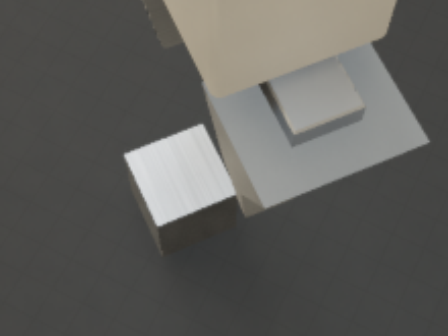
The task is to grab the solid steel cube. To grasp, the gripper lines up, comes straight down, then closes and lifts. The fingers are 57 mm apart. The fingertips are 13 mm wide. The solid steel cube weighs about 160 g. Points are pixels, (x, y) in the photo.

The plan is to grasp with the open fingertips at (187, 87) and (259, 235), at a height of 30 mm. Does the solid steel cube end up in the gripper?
No
